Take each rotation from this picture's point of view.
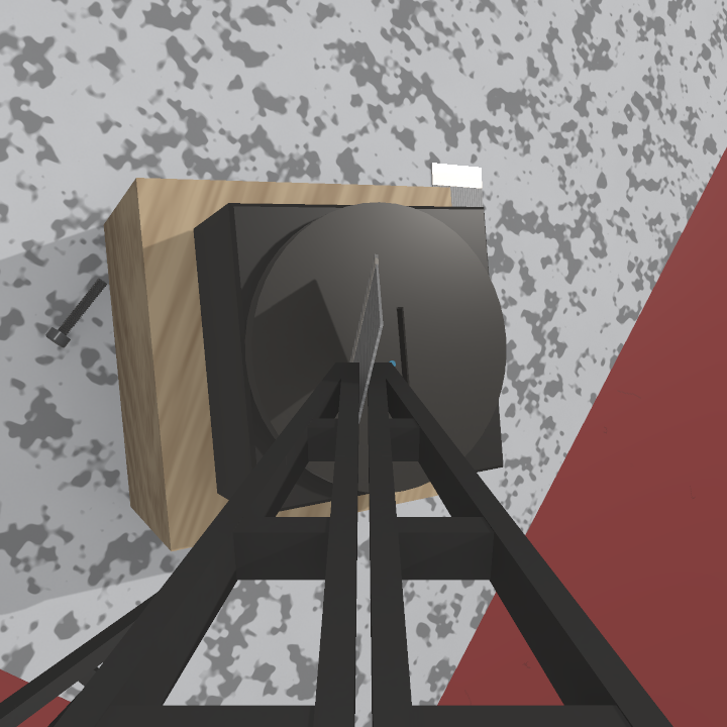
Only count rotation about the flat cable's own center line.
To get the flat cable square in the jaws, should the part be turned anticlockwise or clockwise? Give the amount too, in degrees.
Anticlockwise, 12°
